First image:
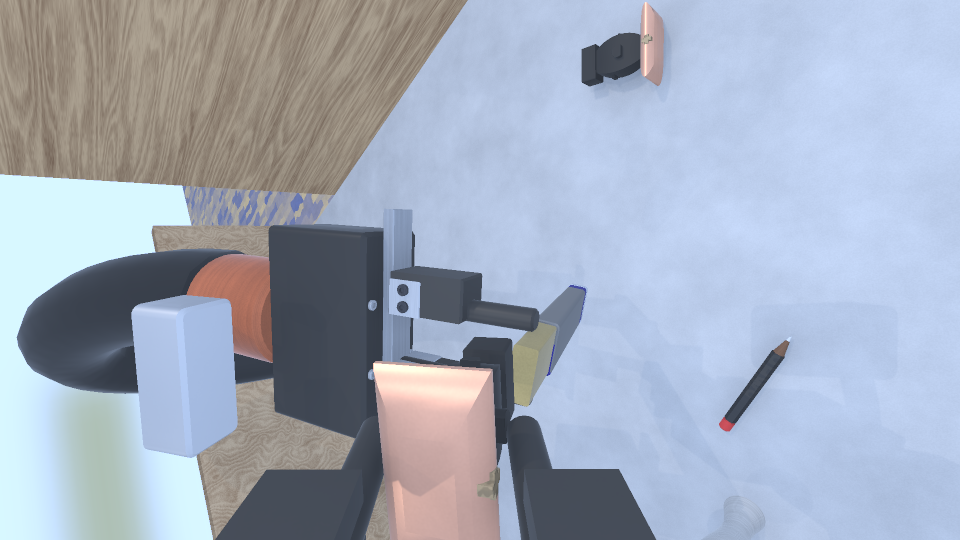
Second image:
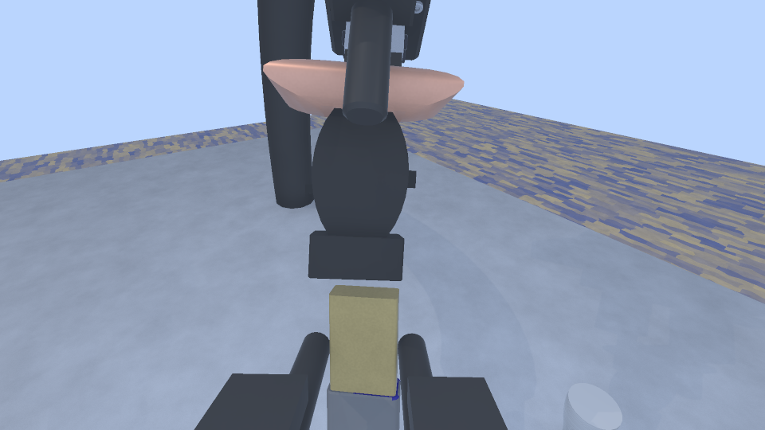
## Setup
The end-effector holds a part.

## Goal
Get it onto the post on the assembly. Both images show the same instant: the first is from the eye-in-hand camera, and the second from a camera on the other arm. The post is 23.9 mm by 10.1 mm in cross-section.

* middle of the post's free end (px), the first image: (521, 375)
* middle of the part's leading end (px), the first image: (494, 373)
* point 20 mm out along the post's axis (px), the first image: (505, 396)
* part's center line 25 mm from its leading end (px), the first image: (475, 406)
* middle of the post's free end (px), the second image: (364, 291)
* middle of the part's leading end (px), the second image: (355, 274)
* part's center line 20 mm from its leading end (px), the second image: (358, 212)
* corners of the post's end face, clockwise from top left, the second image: (335, 284), (399, 288), (397, 299), (328, 295)
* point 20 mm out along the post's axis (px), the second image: (365, 236)
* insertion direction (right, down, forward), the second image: [-0.01, 0.99, 0.16]
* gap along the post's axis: 0.9 cm
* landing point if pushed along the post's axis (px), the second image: (355, 300)
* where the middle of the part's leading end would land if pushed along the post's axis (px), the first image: (501, 365)

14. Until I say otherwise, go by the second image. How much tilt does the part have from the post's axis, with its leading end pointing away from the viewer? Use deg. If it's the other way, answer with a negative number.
-6

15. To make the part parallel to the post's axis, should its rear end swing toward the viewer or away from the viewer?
toward

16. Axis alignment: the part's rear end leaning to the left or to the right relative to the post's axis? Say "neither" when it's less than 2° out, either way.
right

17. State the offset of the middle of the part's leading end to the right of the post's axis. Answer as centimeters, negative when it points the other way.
-0.3

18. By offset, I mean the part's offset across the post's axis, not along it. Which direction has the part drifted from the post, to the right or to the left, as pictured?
It has drifted to the left.

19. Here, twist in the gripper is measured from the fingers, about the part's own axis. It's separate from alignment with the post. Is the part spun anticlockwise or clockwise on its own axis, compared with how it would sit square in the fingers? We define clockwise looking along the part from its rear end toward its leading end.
anticlockwise

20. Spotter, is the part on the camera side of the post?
Yes

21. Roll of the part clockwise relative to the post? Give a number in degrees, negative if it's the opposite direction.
-11
